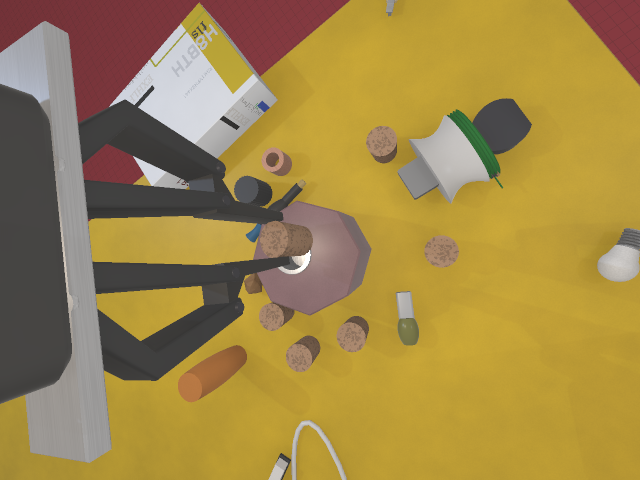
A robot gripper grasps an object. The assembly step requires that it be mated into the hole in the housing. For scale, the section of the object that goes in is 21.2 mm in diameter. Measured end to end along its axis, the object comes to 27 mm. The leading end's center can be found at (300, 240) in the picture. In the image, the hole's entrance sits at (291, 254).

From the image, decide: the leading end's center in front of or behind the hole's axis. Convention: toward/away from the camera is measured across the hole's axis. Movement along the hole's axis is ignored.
In front
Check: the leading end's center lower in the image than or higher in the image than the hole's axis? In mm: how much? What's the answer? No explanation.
Higher, 8.7 mm
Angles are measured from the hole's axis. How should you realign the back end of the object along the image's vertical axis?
Tilt it down
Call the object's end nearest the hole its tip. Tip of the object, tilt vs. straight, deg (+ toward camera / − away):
18°
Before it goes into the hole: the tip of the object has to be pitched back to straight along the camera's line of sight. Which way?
Away from the lens
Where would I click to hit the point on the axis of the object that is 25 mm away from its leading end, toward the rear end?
(275, 239)
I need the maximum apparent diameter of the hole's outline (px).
32 px
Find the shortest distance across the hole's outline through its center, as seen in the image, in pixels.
30 px
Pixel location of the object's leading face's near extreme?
(312, 239)
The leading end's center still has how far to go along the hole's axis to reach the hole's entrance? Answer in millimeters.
3.5 mm
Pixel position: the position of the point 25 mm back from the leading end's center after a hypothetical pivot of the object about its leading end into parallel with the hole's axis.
(286, 240)
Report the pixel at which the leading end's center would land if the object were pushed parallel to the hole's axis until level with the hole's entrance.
(302, 240)
